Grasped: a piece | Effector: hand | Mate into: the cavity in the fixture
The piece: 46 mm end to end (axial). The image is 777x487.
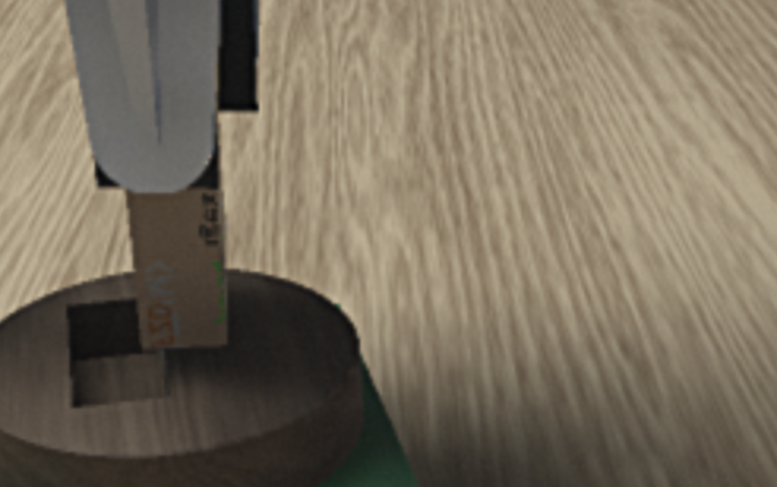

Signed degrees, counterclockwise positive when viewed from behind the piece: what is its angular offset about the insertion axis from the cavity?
-7
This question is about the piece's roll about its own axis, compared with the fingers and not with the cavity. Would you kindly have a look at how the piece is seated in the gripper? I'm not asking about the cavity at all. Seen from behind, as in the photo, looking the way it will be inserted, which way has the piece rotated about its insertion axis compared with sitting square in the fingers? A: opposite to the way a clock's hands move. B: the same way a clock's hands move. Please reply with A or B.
A
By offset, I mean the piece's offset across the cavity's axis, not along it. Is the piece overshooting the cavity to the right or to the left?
right
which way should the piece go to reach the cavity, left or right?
left
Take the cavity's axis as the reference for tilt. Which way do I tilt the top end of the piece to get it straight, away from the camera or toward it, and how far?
Away from the camera, 9 degrees
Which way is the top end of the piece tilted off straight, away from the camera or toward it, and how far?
Toward the camera, 9 degrees
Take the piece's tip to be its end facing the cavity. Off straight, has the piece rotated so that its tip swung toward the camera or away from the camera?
Away from the camera
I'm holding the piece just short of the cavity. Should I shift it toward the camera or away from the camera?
I should shift it toward the camera.
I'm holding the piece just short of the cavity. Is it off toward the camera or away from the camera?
It's off away from the camera.
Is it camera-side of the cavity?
No.
